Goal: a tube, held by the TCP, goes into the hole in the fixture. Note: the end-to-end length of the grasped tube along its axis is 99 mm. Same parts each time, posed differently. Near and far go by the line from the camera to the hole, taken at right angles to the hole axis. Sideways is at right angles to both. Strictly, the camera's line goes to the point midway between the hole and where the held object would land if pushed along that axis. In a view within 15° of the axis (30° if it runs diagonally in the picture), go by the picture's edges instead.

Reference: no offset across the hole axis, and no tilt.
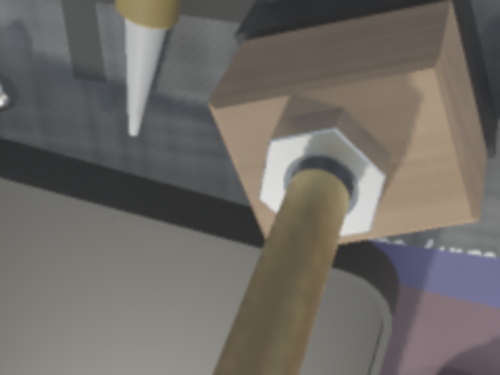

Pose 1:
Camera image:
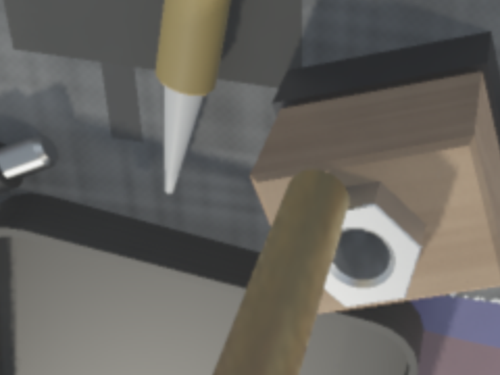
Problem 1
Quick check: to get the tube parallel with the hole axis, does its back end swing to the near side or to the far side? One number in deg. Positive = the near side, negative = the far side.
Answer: 0

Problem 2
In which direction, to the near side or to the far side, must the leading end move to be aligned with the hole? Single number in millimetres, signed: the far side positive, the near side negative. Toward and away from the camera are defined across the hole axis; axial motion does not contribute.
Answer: 11.6

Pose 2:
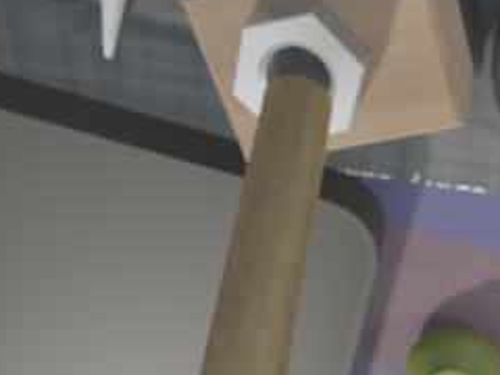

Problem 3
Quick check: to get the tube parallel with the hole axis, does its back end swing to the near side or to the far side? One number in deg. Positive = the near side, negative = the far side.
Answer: 16

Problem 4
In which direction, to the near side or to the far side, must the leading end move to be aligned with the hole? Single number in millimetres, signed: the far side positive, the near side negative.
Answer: 2.7

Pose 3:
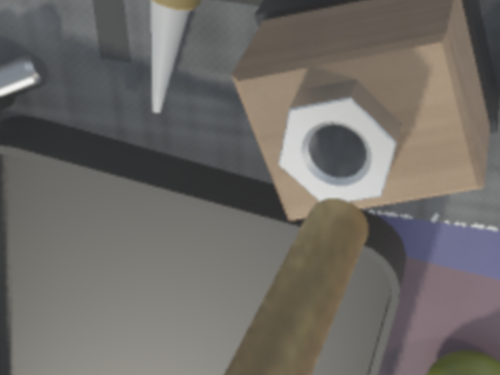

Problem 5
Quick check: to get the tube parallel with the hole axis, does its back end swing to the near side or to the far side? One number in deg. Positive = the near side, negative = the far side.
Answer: -3

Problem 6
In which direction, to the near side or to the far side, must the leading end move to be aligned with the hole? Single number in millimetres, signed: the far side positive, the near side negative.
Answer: -2.8

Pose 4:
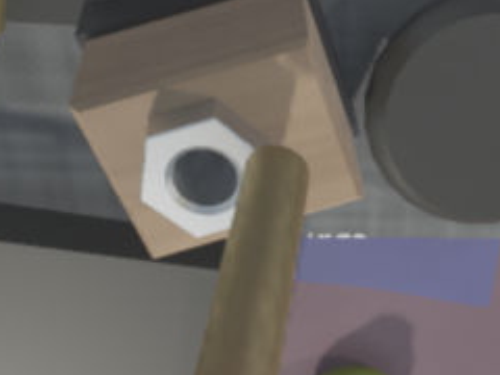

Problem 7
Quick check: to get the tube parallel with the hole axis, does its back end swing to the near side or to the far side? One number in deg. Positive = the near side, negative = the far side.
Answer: 5

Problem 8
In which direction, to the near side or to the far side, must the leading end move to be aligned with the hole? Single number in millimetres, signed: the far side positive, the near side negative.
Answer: 4.9
